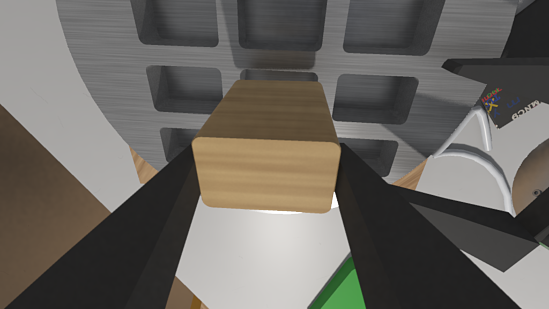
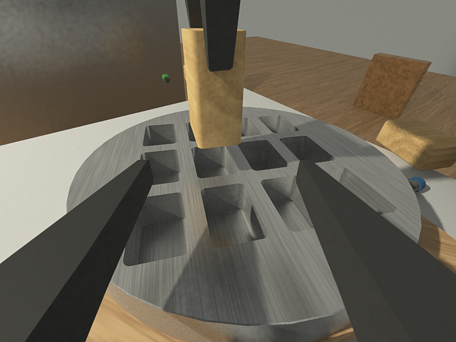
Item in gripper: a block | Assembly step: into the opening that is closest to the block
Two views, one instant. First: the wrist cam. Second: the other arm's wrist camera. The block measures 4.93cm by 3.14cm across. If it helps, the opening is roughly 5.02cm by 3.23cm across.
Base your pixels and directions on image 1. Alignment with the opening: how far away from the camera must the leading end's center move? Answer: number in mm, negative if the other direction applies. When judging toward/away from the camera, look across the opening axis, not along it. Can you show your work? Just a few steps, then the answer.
Image 1: leading end at (277, 107), opening at (278, 95)
Image 2: leading end at (213, 132), opening at (212, 159)
Let g be the gap along the axis, d the offset away from image 1's camera, and s the offset to the right in image 1
s ≈ 0.8 mm
In image 1 it looks 6.8 mm out along the axis: 0.32 g + 0.95 d - 0.01 s = 6.8
In image 2 it looks 21.1 mm out along the axis: 0.85 g - 0.02 d - 0.53 s = 21.1
Solving: g = 25.3 mm, d = -1.4 mm
So: +1.4
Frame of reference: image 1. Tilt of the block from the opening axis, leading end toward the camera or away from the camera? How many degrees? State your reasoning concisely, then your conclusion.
If it were straight, the block would be seen about 21° from end-on
It's seen about 21° from end-on
Its tail end leans 21 - 21 = 0°
So: 0 degrees
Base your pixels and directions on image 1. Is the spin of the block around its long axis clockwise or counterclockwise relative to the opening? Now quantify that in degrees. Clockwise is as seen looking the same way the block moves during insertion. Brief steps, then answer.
Across its leading end, its midline runs from (235, 106) to (320, 109)
Matched to the opening, that would run from (235, 105) to (320, 110)
So it's rolled about 1° counterclockwise
So: 1 degree counterclockwise
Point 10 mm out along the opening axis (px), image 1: (277, 100)
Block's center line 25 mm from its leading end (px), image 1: (274, 125)
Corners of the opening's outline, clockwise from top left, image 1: (239, 68), (318, 72), (313, 120), (241, 116)
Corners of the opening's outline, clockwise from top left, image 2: (191, 147), (224, 144), (238, 173), (197, 178)
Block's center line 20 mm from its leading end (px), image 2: (212, 107)
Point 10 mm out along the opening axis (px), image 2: (212, 149)
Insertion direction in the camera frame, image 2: [-0.01, 0.82, 0.57]
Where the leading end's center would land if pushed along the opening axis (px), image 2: (214, 159)
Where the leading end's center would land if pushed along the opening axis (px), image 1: (279, 93)
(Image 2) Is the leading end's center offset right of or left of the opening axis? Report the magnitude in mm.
1.4 mm right
